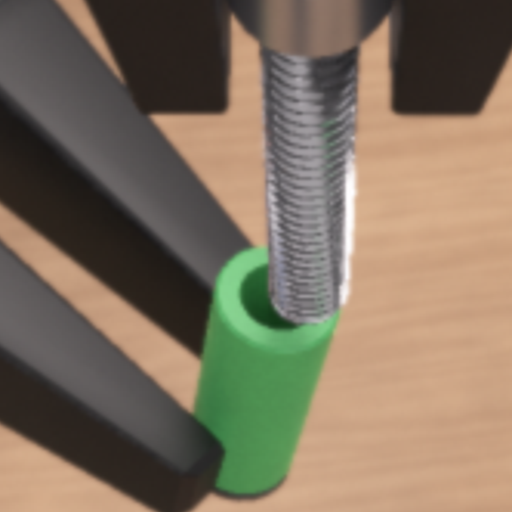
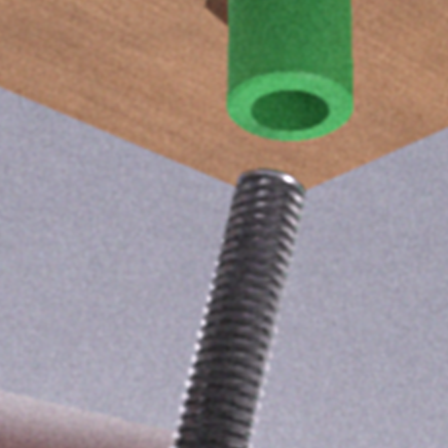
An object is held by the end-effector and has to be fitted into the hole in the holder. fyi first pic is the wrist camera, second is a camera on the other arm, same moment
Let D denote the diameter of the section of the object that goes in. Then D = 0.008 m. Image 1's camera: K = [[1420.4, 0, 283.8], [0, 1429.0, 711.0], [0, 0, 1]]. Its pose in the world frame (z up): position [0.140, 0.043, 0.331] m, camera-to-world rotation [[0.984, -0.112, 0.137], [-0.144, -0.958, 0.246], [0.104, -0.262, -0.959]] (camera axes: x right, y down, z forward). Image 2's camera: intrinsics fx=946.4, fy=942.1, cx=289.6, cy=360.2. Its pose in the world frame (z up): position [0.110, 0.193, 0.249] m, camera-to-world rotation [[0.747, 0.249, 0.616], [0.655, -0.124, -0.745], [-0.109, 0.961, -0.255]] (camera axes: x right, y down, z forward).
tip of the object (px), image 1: (307, 291)
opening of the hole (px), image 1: (278, 296)
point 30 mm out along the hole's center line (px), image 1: (333, 81)
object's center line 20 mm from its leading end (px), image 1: (309, 168)
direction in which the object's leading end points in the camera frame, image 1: [0.01, 0.25, 0.97]
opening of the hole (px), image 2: (290, 111)
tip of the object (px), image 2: (272, 186)
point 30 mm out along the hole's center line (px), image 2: (289, 383)
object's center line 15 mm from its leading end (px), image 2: (242, 311)
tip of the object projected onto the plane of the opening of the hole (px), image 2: (272, 130)
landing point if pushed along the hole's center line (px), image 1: (296, 331)
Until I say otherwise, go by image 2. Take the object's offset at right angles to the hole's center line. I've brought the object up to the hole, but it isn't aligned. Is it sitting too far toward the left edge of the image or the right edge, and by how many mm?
The left edge, 1.9 mm
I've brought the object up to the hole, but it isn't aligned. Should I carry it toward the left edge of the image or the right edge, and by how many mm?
The right edge, 1.9 mm
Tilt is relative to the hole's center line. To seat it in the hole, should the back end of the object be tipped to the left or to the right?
right
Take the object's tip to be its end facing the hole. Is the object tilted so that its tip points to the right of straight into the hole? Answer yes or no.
yes
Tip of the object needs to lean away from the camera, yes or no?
No
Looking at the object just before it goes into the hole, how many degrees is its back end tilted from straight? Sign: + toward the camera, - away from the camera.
+3°
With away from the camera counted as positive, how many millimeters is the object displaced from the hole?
4.1 mm
